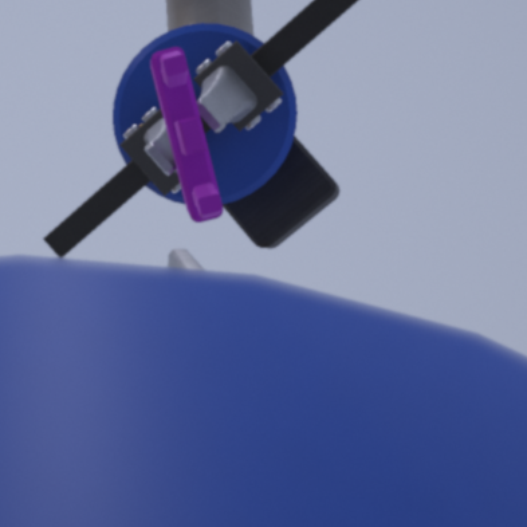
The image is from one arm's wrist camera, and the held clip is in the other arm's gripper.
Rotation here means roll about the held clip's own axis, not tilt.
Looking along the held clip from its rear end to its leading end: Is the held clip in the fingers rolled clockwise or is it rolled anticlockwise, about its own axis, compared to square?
Anticlockwise

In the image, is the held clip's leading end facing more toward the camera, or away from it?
Toward

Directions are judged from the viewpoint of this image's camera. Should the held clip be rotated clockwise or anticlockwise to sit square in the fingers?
Anticlockwise

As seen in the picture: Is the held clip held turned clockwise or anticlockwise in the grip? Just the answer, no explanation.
Clockwise
